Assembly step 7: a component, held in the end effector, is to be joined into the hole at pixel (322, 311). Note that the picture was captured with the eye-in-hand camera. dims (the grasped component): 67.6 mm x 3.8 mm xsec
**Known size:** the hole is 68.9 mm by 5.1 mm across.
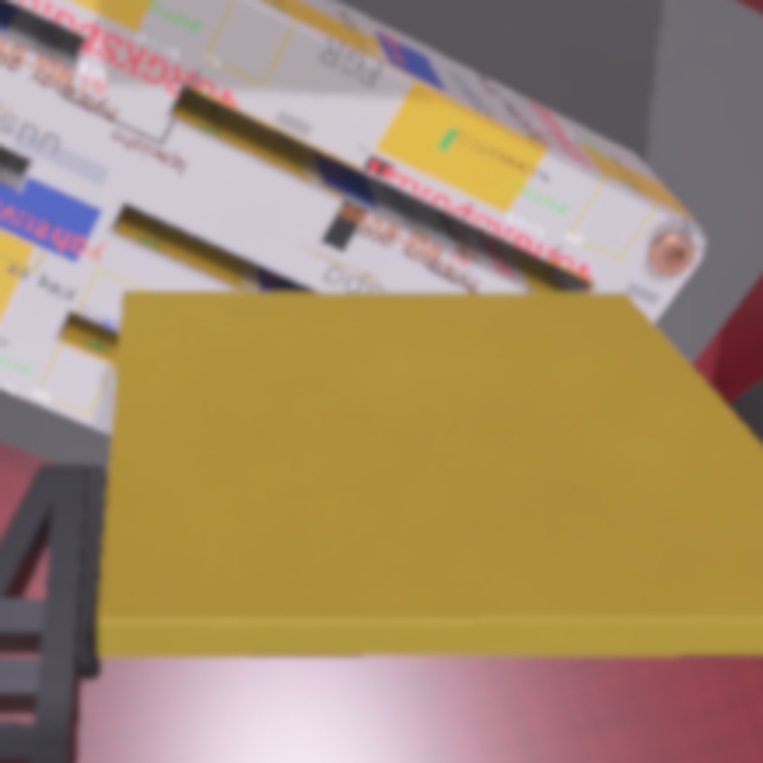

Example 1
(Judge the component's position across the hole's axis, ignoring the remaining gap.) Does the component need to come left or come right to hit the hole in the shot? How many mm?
Left, 7 mm
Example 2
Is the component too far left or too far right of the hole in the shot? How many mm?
Right, 7 mm
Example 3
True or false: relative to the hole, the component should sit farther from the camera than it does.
True
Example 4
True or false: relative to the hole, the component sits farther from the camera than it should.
False
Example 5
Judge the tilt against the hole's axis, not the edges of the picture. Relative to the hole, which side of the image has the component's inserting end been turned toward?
Left
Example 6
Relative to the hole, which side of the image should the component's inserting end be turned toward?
Right
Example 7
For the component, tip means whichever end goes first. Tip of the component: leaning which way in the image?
Left
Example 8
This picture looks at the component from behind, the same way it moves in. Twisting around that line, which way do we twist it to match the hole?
Clockwise.
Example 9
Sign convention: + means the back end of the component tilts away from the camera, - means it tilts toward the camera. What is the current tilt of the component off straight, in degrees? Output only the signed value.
-3
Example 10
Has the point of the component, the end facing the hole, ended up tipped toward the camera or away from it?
Away from it
